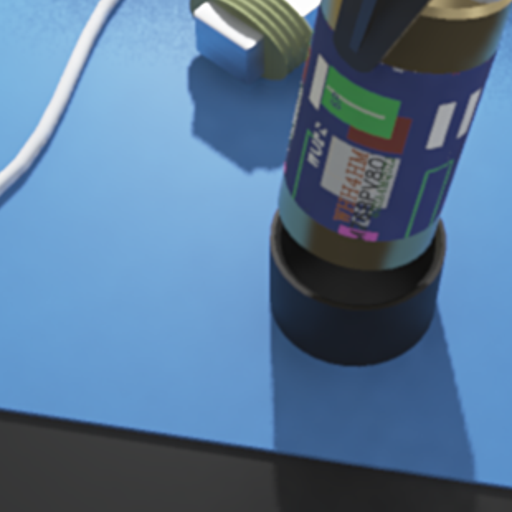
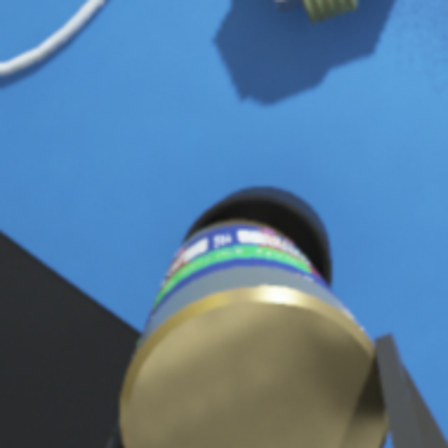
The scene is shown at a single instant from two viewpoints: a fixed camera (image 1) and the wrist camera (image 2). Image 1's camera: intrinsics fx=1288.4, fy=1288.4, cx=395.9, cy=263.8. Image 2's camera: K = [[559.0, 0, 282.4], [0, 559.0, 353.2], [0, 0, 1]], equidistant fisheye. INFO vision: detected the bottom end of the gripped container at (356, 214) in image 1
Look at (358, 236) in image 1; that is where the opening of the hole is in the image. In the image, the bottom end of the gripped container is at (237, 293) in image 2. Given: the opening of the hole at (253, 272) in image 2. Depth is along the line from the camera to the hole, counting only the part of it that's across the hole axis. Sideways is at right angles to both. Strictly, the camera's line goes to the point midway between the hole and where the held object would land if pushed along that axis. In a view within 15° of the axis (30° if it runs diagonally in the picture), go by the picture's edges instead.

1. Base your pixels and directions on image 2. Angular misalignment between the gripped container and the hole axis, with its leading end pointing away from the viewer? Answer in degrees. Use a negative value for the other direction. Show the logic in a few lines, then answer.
Leading end at (237, 293)
50 mm back along its center line: (244, 334)
If it were straight, that would be at (215, 340)
The difference has a component of 16.7 px toward the viewer
At about 3.1 px/mm, that's 16.7 / 3.1 = 5.4 mm
Its back end leans asin(5.4 / 50) = 6° that way, so its leading end points away from the viewer
Answer: +6
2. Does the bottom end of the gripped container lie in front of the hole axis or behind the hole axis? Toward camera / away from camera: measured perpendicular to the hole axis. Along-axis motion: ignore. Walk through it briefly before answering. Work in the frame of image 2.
Image 2: leading end at (237, 293), hole at (253, 272)
Image 1: leading end at (356, 214), hole at (358, 236)
Let g be the gap along the axis, d the offset away from image 2's camera, and s the offset to the right in image 2
s ≈ -2.3 mm
In image 2 it looks 9.5 mm out along the axis: 0.27 g + 0.96 d + 0.02 s = 9.5
In image 1 it looks 7.8 mm out along the axis: 0.61 g - 0.79 d + 0.1 s = 7.8
Solving: g = 19.1 mm, d = 4.6 mm
Answer: behind
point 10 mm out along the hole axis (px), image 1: (360, 220)
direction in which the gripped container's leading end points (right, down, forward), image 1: [-0.22, 0.67, 0.71]
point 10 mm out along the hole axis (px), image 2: (251, 279)
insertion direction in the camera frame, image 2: [0.06, -0.38, 0.92]
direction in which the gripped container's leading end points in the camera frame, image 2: [-0.11, -0.35, 0.93]
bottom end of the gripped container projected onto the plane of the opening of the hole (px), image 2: (244, 280)
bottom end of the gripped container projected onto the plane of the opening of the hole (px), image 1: (353, 246)
